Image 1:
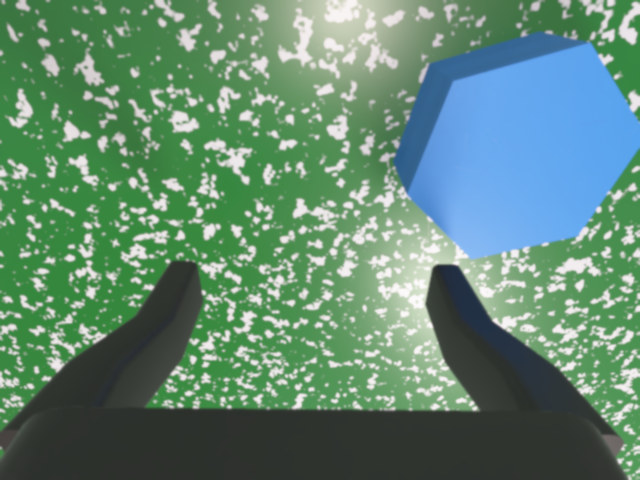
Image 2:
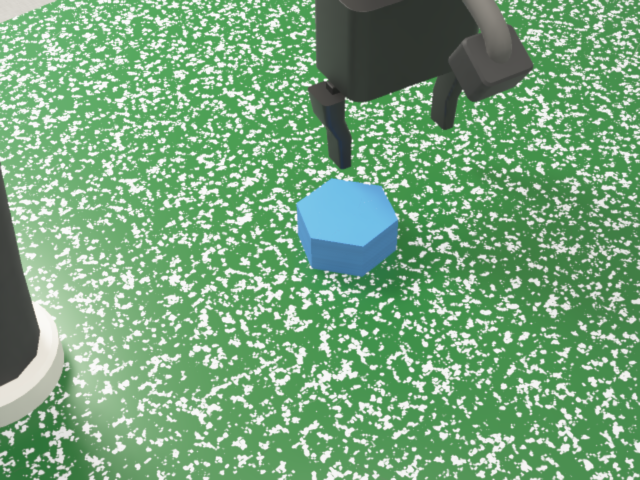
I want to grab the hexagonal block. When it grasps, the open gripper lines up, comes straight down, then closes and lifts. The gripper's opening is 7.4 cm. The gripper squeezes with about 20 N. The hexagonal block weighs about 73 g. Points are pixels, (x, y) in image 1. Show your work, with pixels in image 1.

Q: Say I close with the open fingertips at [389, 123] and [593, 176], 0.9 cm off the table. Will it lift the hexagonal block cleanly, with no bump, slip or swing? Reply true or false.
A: Way in: clear.
The fingers overlap it by 1.8 cm from their tips.
Width at the pads: 5.8 cm
Once gripped, the pads press on it head-on.
Weight: about 73 g
Center of mass: [504, 150], 0.2 cm horizontally from the middle of where it's gripped
The pads can hold that.
Answer: true
